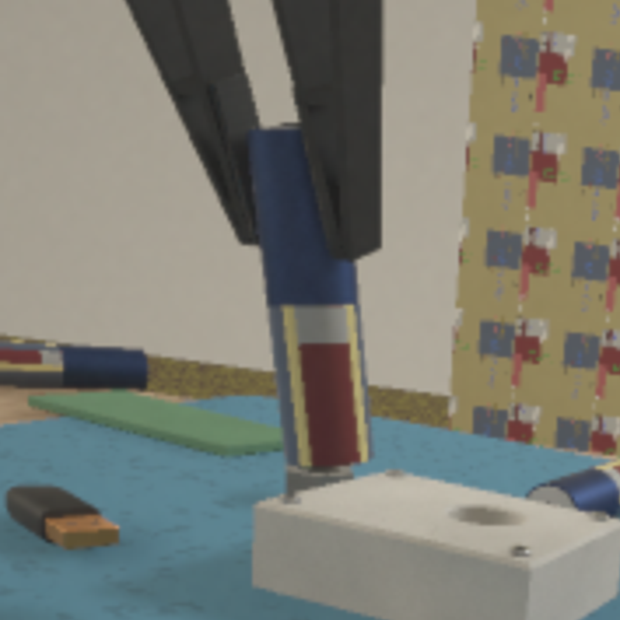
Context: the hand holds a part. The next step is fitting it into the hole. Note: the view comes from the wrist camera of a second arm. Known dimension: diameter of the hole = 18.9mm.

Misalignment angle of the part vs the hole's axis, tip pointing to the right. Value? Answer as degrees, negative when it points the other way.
8
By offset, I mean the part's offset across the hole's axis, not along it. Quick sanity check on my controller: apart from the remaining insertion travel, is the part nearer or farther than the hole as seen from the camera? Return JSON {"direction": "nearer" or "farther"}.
{"direction": "nearer"}
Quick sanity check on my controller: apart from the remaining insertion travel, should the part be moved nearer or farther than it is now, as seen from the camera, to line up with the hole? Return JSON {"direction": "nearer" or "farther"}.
{"direction": "farther"}
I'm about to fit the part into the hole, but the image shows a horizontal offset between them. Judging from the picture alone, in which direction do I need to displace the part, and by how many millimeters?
Right, 35.0 mm.
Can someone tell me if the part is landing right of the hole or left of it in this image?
It's landing left of it.
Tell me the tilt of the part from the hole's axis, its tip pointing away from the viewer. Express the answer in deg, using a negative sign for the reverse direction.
-2
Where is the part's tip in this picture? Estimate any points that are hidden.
(330, 461)
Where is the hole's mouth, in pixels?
(486, 514)
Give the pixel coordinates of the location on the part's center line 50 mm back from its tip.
(304, 213)
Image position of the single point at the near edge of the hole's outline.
(488, 524)
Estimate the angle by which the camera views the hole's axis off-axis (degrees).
76 degrees
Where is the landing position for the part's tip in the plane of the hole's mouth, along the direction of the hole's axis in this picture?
(328, 523)
